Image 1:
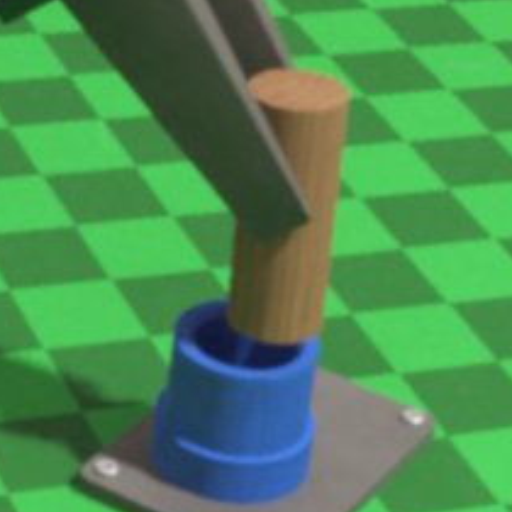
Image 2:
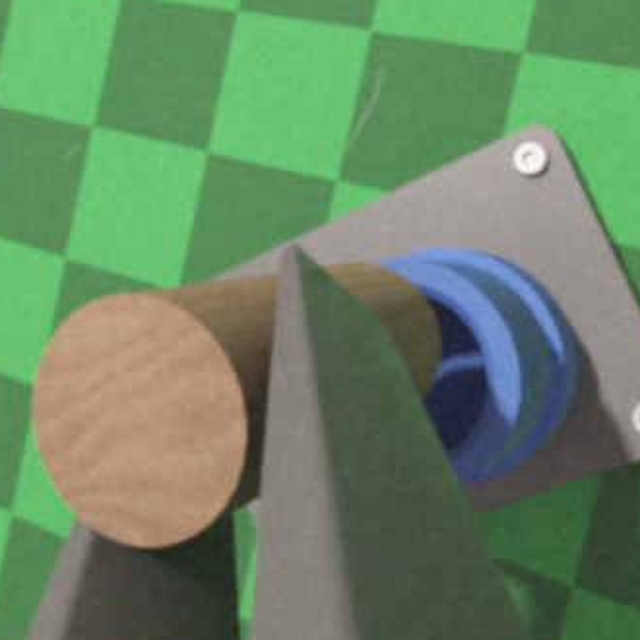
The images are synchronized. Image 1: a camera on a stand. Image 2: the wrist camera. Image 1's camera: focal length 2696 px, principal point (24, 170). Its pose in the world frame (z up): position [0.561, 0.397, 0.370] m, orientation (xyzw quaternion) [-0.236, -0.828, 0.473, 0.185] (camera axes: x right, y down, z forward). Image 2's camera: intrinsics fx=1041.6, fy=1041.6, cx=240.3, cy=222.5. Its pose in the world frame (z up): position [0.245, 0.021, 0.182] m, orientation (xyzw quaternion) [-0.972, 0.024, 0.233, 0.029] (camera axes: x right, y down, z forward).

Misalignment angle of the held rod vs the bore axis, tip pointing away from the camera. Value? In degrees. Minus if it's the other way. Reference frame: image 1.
-3
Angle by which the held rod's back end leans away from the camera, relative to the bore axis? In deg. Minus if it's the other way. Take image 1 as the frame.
3
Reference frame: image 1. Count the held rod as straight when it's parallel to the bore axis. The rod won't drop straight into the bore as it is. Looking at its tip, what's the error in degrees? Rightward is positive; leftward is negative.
+2°
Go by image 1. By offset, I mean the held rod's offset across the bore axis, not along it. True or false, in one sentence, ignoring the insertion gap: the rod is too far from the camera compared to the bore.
False, it is not too far from the camera.
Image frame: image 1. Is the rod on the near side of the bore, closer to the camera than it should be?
Yes
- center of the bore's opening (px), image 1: (246, 337)
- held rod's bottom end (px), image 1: (274, 319)
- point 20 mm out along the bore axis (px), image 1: (257, 263)
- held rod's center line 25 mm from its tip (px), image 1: (284, 222)
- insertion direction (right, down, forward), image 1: [-0.08, 0.87, 0.48]
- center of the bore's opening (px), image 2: (400, 377)
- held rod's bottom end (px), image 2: (362, 342)
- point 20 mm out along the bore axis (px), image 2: (349, 391)
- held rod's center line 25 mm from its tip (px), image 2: (287, 368)
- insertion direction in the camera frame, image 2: [0.45, 0.05, 0.89]
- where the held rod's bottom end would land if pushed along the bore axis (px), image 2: (379, 340)
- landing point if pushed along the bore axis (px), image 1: (270, 345)
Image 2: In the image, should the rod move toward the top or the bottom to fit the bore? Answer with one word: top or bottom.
bottom
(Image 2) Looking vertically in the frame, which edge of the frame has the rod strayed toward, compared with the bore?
The top edge
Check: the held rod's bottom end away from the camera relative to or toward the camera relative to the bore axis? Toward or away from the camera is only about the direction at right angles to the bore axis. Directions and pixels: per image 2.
away
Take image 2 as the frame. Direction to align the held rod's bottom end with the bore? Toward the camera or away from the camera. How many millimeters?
1.7 mm toward
